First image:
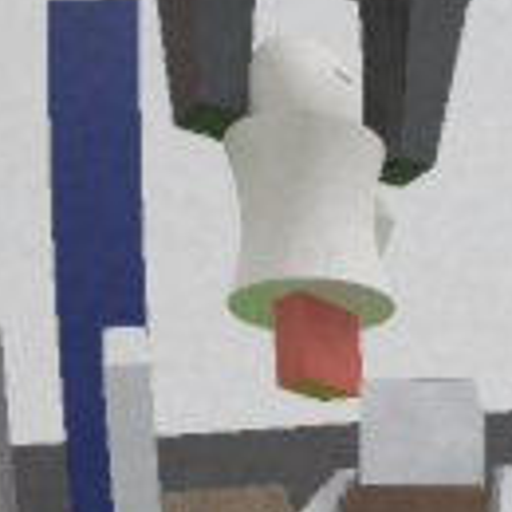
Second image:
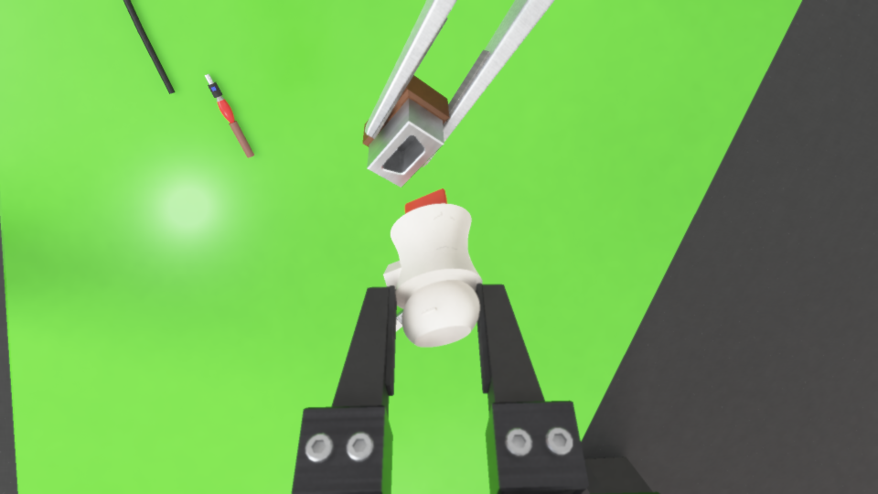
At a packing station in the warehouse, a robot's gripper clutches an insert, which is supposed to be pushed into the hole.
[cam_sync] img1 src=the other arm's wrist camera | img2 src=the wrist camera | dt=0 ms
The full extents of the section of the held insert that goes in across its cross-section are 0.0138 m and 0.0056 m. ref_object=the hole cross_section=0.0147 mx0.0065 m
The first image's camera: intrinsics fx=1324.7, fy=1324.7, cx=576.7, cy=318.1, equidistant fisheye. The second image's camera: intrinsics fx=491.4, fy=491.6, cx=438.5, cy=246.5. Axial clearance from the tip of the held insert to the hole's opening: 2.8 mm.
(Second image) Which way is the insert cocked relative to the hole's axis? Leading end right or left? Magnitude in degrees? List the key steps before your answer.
Leading end at (427, 201)
30 mm back along its center line: (436, 283)
If it were straight, that would be at (430, 278)
The difference has a component of 6.5 px right
At about 3.74 px/mm, that's 6.5 / 3.74 = 1.7 mm
Its back end leans asin(1.7 / 30) = 3° that way, so its leading end points left
So: Left, 3°
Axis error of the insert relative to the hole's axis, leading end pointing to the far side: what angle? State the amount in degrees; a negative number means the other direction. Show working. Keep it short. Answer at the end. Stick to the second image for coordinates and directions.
If it were straight, the insert would be seen about 43° from end-on
It's seen about 48° from end-on
Its back end leans 48 - 43 = 5° to the far side, so its leading end points to the near side
So: -5
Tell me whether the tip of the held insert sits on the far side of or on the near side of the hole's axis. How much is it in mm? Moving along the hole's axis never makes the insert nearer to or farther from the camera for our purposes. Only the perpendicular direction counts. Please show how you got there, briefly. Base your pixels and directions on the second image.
The second image: leading end at (427, 201), hole at (404, 157)
The first image: leading end at (317, 390), hole at (426, 398)
Let g be the gap along the axis, d the offset away from the second image's camera, and s the offset to the right in the second image
s ≈ 6.6 mm
In the second image it looks 13.0 mm out along the axis: 0.62 g + 0.78 d - 0.03 s = 13.0
In the first image it looks 0.8 mm out along the axis: 0.98 g - 0.18 d + 0.11 s = 0.8
Solving: g = 2.8 mm, d = 14.7 mm
So: Far side, 14.7 mm
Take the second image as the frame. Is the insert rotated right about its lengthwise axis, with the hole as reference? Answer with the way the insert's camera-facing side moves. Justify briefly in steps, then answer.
Across its leading end, its midline runs from (409, 208) to (446, 193)
Matched to the hole, that would run from (415, 212) to (441, 188)
So it's rolled about 24° right
So: Yes
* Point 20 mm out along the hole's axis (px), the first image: (427, 234)
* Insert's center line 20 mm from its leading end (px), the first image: (309, 238)
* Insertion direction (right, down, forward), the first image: [0.02, 0.96, -0.27]
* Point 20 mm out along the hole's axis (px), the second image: (404, 205)
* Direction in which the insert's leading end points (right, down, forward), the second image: [-0.09, -0.80, 0.60]
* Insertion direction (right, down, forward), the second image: [-0.04, -0.75, 0.66]
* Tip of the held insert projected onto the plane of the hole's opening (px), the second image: (427, 194)
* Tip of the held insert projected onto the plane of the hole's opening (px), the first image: (317, 413)
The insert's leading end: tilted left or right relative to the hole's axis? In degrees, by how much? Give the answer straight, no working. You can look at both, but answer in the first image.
Right, 5°
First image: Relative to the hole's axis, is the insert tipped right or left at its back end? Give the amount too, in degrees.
Left, 5°
